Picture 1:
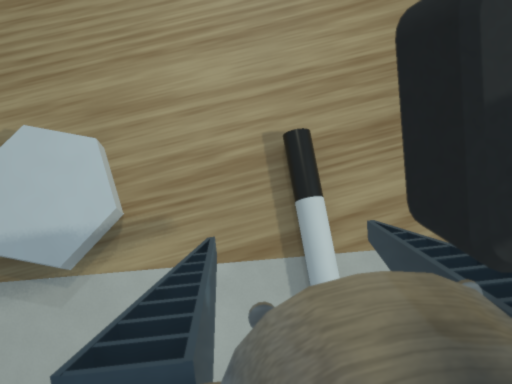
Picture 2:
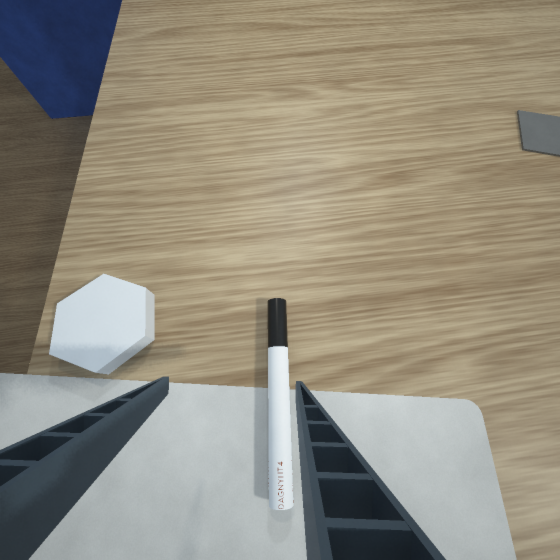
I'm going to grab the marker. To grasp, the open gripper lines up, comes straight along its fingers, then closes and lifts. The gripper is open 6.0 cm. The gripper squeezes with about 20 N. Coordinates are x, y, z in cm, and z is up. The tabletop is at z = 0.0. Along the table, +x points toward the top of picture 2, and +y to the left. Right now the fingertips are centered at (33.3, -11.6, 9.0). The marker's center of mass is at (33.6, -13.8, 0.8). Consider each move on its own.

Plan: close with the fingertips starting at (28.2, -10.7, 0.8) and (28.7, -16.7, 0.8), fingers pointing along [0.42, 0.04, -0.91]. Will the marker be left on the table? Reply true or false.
false

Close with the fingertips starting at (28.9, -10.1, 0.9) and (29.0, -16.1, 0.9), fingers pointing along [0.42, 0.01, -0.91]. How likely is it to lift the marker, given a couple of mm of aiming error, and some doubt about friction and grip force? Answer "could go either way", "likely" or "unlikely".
likely

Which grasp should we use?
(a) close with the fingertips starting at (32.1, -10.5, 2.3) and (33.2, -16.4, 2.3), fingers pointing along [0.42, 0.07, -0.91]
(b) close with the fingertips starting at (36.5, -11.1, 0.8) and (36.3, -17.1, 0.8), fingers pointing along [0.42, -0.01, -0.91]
(b)

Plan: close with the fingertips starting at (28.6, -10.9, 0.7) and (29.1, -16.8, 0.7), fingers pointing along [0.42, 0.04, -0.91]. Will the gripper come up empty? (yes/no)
no

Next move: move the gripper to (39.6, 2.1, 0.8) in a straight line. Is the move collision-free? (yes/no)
no

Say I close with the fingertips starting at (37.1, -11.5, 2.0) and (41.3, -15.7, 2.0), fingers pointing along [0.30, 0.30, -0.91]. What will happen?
The fingers miss it, and close on air.

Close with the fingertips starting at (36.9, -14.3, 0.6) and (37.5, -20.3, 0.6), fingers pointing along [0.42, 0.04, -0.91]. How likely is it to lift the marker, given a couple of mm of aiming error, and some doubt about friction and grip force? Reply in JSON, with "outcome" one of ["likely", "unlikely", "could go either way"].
{"outcome": "unlikely"}

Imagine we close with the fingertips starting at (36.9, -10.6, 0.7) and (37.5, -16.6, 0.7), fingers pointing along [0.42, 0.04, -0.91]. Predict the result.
It's held firmly, and lifts cleanly.

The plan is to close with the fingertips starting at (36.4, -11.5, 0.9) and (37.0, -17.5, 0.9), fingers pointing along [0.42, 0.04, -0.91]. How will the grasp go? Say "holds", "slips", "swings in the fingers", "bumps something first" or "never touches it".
holds
